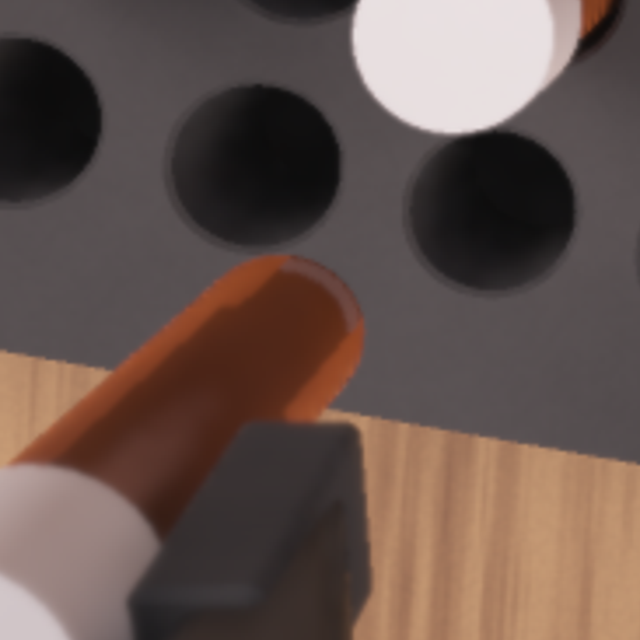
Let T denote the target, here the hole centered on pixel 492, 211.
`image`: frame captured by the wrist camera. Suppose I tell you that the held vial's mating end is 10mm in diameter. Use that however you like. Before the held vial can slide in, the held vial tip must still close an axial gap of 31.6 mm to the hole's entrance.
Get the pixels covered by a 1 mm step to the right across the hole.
13.8
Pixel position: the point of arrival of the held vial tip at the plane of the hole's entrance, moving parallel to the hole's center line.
[398, 229]
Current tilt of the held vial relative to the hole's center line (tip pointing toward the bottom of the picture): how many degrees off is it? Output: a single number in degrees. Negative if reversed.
-1
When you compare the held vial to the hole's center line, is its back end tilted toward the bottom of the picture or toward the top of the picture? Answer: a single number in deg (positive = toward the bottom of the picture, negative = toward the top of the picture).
+1
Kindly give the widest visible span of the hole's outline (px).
167
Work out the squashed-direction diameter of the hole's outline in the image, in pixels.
159
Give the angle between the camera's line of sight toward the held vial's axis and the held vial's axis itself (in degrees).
19
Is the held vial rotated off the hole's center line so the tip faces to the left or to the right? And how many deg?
1° left
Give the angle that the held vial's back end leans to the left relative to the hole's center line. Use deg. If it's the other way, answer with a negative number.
-1
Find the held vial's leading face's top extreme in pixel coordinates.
[282, 259]
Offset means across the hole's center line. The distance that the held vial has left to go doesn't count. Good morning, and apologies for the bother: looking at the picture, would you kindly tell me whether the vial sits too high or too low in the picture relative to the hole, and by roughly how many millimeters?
Too low, by 1.2 mm
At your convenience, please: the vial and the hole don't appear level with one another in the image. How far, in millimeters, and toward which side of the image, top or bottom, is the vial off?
Toward the bottom, 1.2 mm
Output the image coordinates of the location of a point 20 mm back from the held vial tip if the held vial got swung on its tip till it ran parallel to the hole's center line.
[185, 418]
